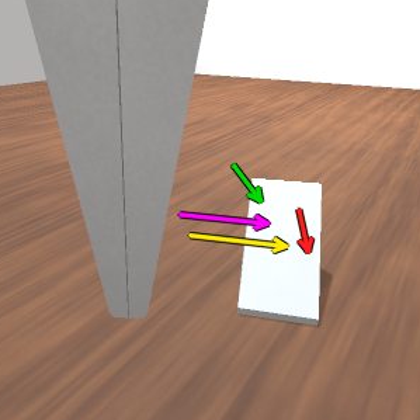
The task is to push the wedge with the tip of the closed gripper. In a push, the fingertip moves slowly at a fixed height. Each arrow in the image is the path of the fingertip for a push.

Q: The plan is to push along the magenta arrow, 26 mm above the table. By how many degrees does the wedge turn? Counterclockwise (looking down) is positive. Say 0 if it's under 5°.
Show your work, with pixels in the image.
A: The push goes from (180, 214) to (267, 223).
In the image, it goes mostly right.
The center of mass is at (278, 248). Projected to the push's height, it's at (283, 225).
The push's line passes through the center of mass.
Pushing right, through the center of mass, slides it with almost no turn.
Answer: 0
